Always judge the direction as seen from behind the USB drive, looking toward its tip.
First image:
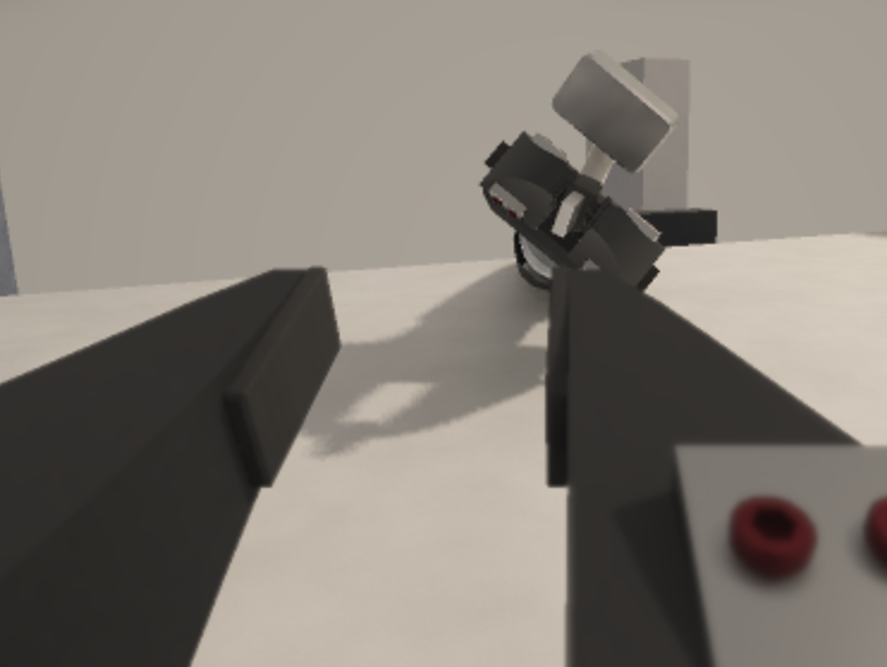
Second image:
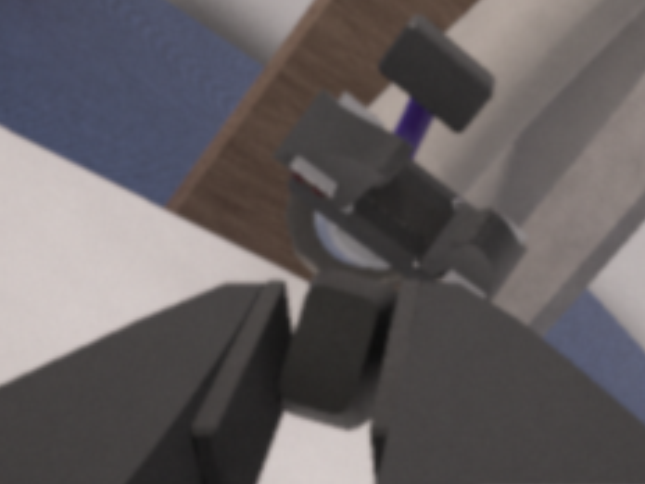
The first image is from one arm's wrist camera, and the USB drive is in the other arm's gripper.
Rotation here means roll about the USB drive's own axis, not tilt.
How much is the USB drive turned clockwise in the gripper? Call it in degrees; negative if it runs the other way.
16
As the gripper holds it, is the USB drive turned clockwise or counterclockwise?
Clockwise
